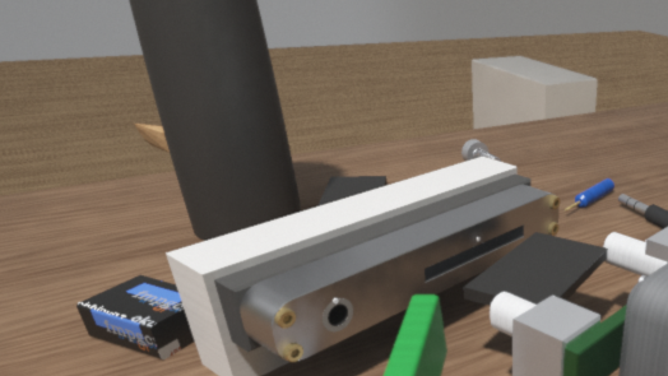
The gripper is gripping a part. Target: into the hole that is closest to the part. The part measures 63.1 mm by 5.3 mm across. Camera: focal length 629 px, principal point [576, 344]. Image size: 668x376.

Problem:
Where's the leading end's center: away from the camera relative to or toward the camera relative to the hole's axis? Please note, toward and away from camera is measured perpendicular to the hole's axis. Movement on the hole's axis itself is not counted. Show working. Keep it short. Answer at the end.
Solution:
Leading end at [502, 262], hole at [478, 251]
Gap along the axis ≈ 16.7 mm
Pushed straight in, it lands at [474, 251]
Its miss has a component of 3.5 px toward the camera
Scale that way ≈ 1.43 px/mm
Offset = 3.5 / 1.43 = 2.4 mm
Answer: toward
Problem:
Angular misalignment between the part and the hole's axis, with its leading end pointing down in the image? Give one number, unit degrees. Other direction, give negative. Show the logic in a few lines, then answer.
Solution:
Leading end at [502, 262]
30 mm back along its center line: [565, 277]
If it were straight, that would be at [557, 284]
The difference has a component of 8.9 px up in the image
At about 2.4 px/mm, that's 8.9 / 2.4 = 3.7 mm
Its rear end leans asin(3.7 / 30) = 7° that way, so its leading end points down in the image
Answer: 7
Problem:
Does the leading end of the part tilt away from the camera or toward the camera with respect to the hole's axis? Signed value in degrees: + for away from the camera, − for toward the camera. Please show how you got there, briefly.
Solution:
Leading end at [502, 262]
30 mm back along its center line: [565, 277]
If it were straight, that would be at [557, 284]
The difference has a component of 6.4 px away from the camera
At about 1.24 px/mm, that's 6.4 / 1.24 = 5.2 mm
Its rear end leans asin(5.2 / 30) = 10° that way, so its leading end points toward the camera
Answer: -10
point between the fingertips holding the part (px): [559, 275]
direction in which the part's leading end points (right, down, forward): [-0.91, -0.26, 0.31]
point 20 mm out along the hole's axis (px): [512, 264]
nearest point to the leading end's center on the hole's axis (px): [506, 262]
